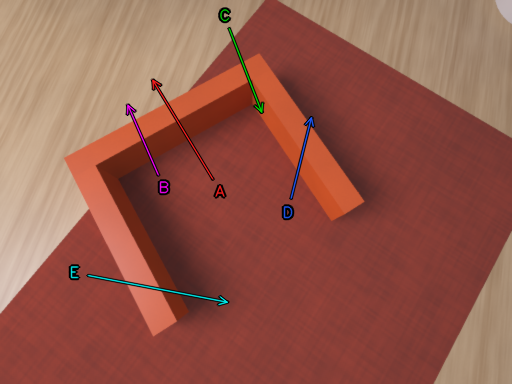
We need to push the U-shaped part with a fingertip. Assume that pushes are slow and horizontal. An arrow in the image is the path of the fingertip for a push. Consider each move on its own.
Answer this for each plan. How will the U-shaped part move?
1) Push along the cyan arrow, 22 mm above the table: It slides, and turns counterclockwise by about 25° (seen from above).
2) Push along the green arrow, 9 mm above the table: It slides, and turns clockwise by about 15° (seen from above).
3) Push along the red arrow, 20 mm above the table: It slides along with almost no turn.
